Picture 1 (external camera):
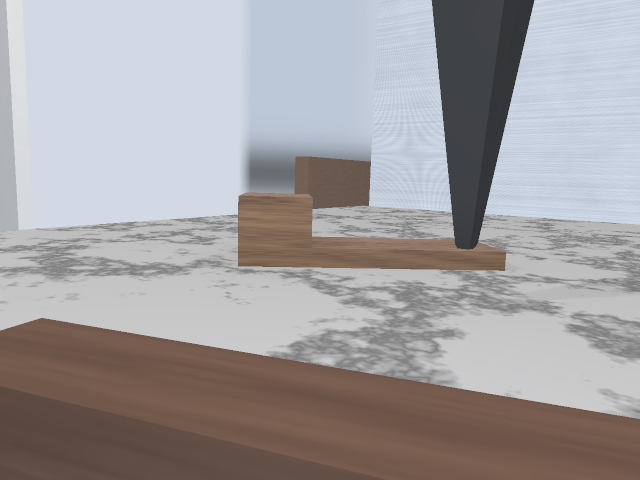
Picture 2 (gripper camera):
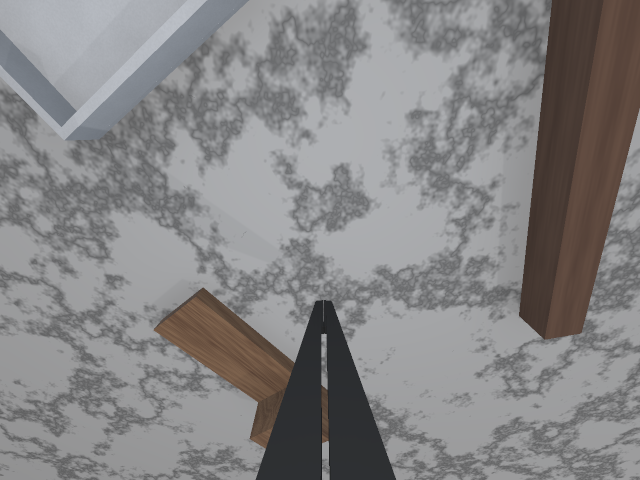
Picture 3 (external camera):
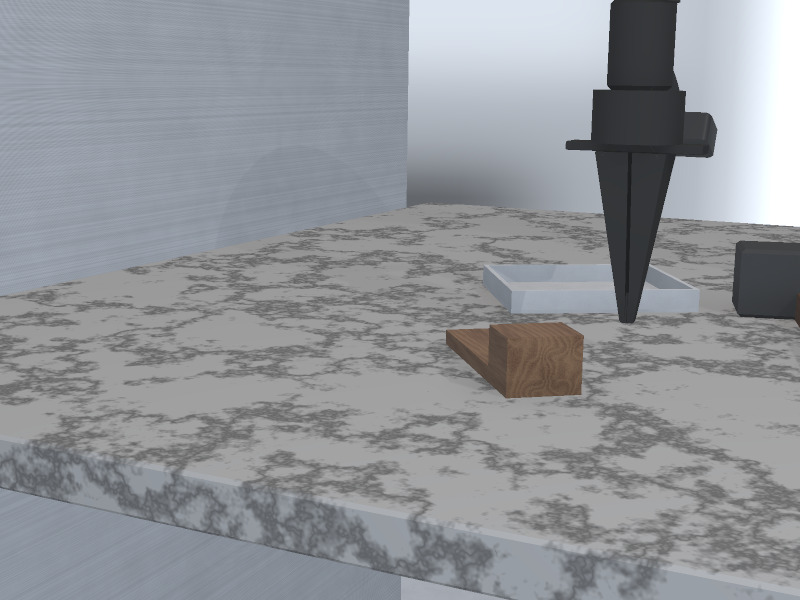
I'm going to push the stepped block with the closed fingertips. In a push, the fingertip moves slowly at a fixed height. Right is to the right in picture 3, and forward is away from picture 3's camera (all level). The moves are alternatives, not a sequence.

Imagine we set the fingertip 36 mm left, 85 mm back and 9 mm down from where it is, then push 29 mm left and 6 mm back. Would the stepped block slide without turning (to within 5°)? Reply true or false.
false

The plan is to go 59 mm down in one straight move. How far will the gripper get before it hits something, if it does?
About 24 mm

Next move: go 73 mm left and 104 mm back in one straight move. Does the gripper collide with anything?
Yes.

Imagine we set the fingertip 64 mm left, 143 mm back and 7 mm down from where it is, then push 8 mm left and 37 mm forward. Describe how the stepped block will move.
It slides along with almost no turn.

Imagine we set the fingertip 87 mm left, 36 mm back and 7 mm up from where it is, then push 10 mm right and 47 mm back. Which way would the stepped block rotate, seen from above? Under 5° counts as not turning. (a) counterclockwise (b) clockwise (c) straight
c

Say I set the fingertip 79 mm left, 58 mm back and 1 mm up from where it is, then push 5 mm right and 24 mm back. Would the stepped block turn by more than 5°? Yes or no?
No

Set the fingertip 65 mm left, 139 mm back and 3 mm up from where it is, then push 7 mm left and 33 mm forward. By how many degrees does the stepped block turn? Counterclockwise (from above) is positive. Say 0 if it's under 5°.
0

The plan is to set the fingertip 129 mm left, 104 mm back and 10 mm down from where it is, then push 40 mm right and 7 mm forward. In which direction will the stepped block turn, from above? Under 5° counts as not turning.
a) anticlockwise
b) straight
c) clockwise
a

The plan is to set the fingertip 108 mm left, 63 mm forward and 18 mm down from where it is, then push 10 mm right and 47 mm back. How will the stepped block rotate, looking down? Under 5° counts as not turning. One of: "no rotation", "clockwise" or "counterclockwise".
no rotation

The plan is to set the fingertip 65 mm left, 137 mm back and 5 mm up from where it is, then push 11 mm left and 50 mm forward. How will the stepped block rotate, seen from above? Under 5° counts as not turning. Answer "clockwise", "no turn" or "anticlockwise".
no turn

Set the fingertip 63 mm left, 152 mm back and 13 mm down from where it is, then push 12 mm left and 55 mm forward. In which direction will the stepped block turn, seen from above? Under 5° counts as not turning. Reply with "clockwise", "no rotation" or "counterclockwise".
no rotation
